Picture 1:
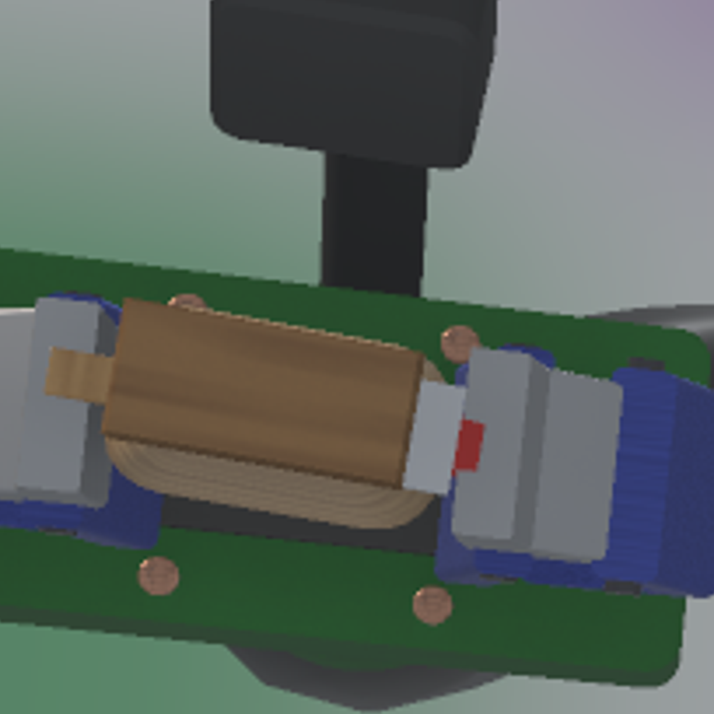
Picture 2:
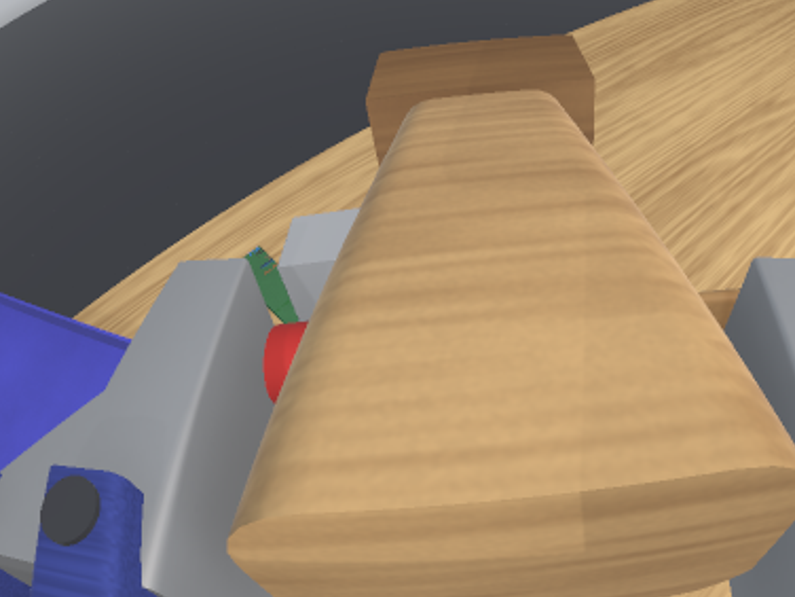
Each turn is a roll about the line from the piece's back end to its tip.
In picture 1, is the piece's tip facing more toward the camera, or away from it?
toward

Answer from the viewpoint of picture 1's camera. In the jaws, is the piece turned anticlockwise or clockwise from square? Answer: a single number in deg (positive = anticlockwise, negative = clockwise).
-4

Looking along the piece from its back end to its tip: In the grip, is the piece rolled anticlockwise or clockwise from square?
anticlockwise

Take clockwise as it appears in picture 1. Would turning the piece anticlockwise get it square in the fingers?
yes

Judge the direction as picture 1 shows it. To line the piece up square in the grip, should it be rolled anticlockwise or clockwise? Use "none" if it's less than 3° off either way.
anticlockwise
